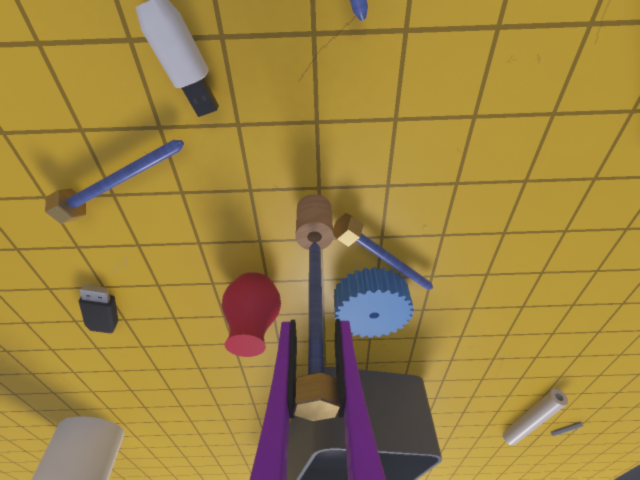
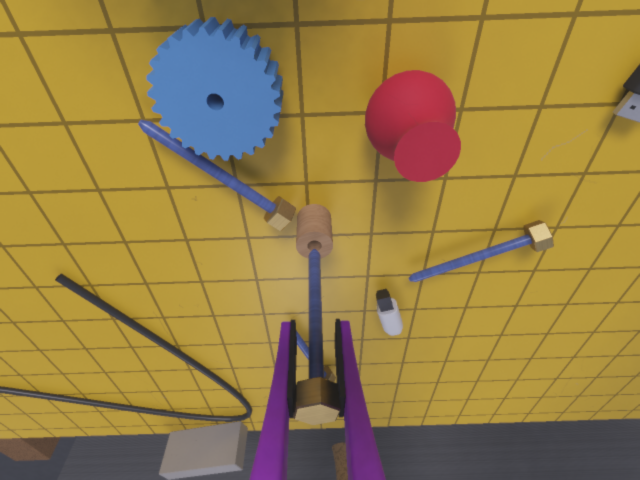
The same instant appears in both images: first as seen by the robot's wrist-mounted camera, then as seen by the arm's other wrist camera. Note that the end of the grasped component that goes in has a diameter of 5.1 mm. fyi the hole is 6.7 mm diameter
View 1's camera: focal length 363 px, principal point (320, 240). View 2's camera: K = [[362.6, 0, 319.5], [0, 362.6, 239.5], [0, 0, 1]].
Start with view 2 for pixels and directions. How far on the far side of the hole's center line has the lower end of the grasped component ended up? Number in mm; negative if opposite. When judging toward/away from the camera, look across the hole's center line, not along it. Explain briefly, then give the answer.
View 2: tip at (314, 250), hole at (314, 246)
View 1: tip at (314, 243), hole at (314, 237)
Let g be the gap along the axis, d the offset away from view 2's camera, and s the offset to the right in view 2
s ≈ -0.1 mm
In view 2 it looks 2.0 mm out along the axis: 0.67 g + 0.74 d = 2.0
In view 1 it looks 3.0 mm out along the axis: 0.66 g - 0.75 d = 3.0
Solving: g = 3.8 mm, d = -0.7 mm
So: -0.7
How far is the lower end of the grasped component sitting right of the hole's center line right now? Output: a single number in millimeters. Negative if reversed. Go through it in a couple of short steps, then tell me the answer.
Tip at (314, 250), hole at (314, 246)
Gap along the axis ≈ 3.8 mm
Pushed straight in, it lands at (314, 244)
Its miss has a component of 0.1 px left
Scale that way ≈ 2.19 px/mm
Offset = 0.1 / 2.19 = 0.0 mm
So: 0.0
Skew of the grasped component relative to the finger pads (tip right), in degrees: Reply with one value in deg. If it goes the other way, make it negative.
0
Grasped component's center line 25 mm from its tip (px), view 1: (315, 287)
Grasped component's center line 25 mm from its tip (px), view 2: (315, 293)
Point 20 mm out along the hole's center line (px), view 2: (314, 278)
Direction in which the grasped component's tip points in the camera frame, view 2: [-0.02, -0.66, 0.75]
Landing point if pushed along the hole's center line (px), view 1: (314, 238)
